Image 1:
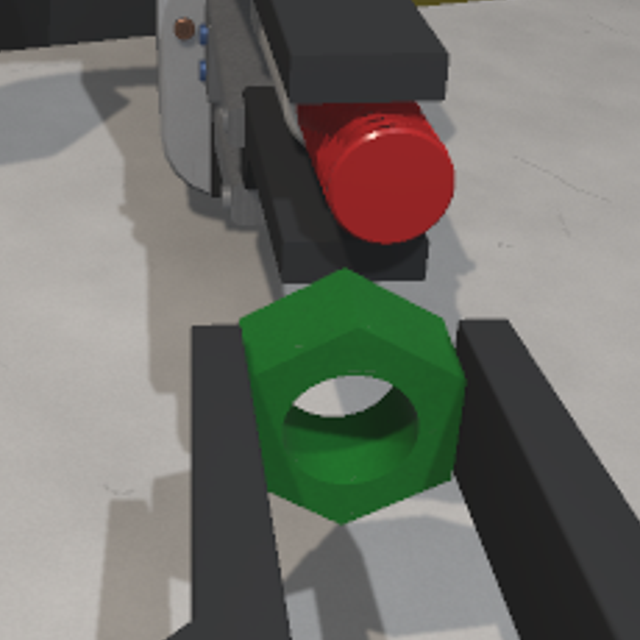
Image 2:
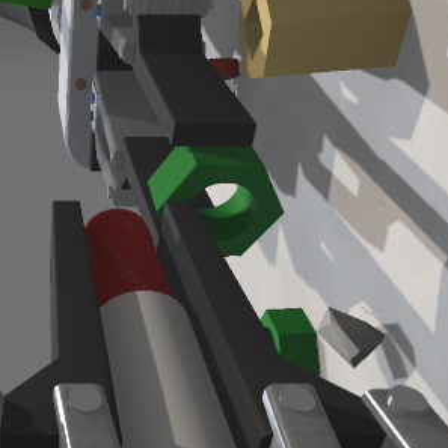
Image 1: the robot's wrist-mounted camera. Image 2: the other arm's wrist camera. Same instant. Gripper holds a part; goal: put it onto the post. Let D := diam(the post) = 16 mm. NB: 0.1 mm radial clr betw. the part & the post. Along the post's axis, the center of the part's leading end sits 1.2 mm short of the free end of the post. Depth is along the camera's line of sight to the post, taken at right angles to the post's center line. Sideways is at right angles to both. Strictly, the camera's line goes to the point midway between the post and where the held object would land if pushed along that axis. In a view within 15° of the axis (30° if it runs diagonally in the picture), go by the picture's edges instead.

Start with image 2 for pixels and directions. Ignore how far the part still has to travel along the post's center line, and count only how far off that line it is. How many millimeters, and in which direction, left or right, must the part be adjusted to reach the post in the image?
24 mm, left

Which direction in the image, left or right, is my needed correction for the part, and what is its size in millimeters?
Left, 24 mm
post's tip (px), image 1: [392, 189]
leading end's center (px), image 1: [336, 365]
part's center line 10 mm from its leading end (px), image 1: [346, 413]
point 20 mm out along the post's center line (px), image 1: [430, 267]
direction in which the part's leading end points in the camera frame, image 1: [0.02, -0.50, 0.87]
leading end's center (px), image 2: [220, 212]
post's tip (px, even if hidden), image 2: [114, 235]
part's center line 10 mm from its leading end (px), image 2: [210, 189]
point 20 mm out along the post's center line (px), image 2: [103, 192]
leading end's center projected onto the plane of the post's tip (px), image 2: [222, 215]
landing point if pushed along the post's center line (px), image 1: [335, 360]
